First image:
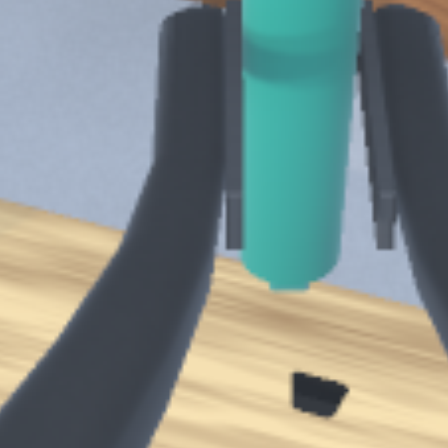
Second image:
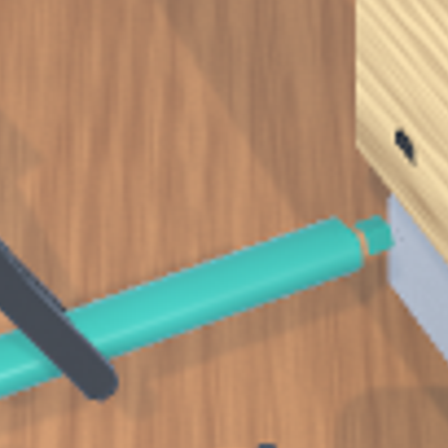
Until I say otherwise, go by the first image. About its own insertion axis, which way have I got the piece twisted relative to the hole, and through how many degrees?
Counterclockwise, through 17 degrees.

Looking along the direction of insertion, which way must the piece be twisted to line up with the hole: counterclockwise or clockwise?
clockwise

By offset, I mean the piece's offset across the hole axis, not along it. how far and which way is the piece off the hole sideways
3 mm left

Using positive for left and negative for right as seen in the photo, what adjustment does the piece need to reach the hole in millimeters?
-3 mm

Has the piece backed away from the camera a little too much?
Yes

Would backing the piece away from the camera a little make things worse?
Yes
